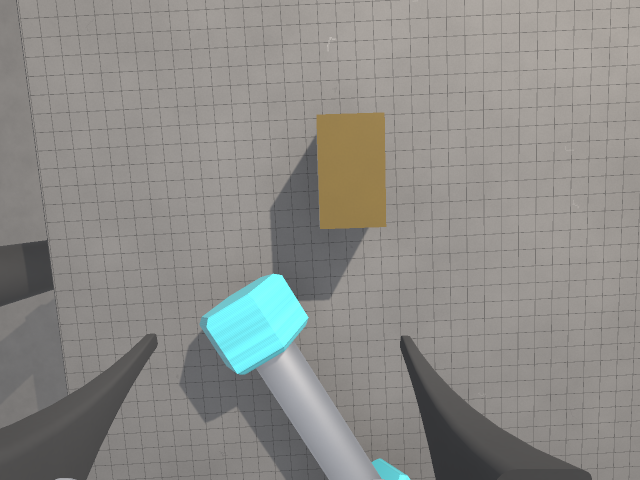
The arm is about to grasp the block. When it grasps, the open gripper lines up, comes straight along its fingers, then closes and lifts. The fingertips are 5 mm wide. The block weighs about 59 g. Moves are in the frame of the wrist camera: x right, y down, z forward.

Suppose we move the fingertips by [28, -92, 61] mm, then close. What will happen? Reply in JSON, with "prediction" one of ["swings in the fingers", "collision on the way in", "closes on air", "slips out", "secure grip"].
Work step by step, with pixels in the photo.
Open fingertips: [282, 95] and [430, 97]
Their height above the table: 39 mm
Way in: clear.
Between the pads: nothing. They close 4 mm to the side of it.
Answer: {"prediction": "closes on air"}

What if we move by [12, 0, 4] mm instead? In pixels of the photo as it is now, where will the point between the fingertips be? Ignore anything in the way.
[321, 335]
